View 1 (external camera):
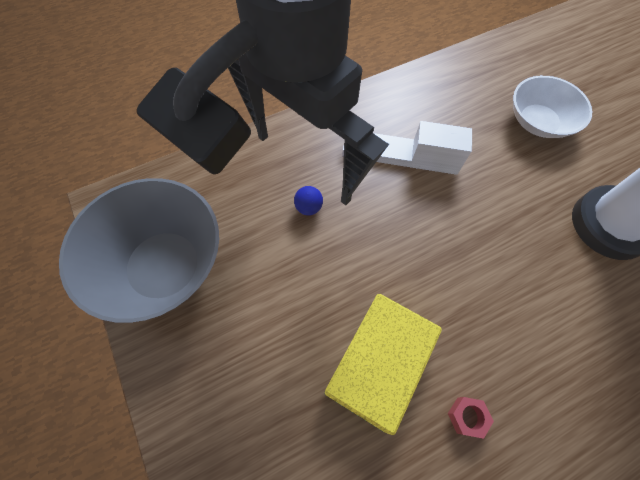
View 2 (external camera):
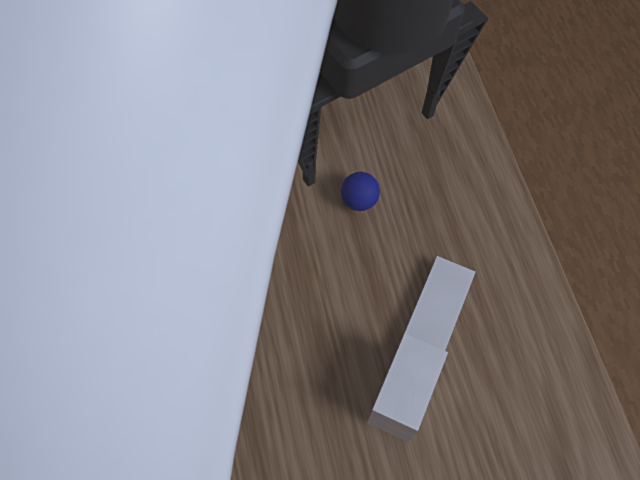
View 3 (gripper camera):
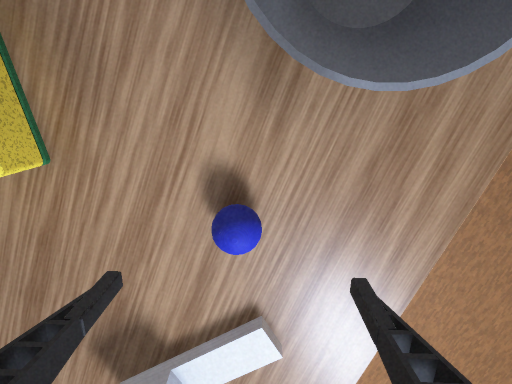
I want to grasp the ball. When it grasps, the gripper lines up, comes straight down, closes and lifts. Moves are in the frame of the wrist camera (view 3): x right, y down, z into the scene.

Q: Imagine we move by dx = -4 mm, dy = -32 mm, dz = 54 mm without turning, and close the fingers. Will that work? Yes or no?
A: No

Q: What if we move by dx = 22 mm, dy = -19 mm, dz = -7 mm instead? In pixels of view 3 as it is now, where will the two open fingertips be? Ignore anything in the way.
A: (165, 239) and (405, 246)

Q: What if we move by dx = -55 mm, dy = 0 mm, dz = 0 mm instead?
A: (6, 278) and (232, 285)
